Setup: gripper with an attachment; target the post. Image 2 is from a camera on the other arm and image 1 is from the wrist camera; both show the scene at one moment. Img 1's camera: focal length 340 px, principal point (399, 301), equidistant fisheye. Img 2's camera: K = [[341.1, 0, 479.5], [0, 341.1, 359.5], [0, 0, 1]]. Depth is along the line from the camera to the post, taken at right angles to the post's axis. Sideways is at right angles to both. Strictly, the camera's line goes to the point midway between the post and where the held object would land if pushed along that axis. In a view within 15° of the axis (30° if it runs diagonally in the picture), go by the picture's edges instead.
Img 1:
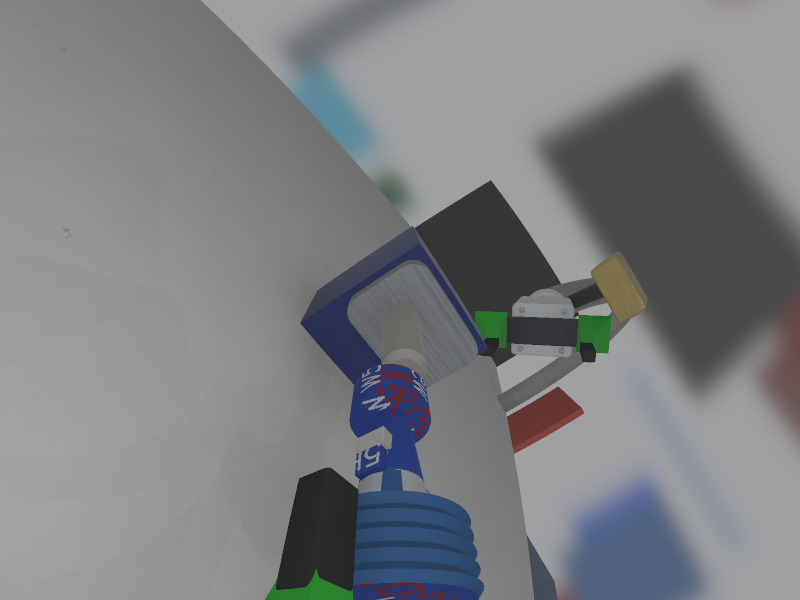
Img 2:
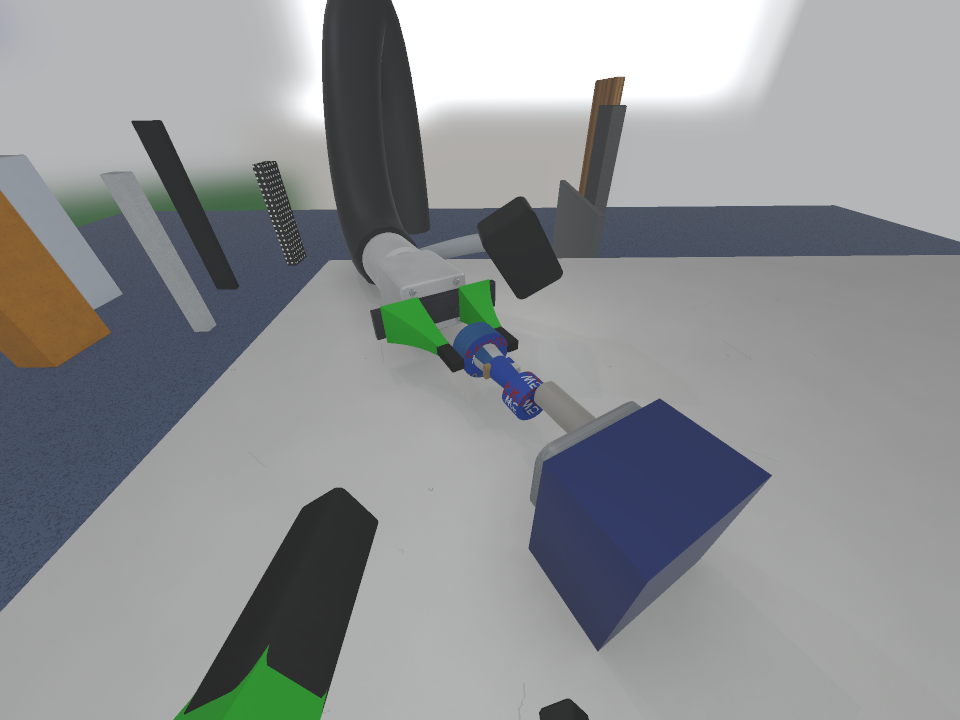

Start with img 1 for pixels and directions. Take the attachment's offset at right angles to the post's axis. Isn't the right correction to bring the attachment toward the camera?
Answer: Yes

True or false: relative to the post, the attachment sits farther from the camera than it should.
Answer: True
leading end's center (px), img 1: (389, 393)
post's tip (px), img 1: (404, 372)
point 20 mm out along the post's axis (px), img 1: (408, 418)
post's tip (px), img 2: (542, 390)
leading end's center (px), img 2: (534, 403)
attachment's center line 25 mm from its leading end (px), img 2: (506, 376)
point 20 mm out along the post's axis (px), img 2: (518, 368)
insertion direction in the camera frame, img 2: [0.51, 0.52, -0.69]
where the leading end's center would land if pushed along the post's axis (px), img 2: (534, 404)
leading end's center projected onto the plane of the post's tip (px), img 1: (389, 392)
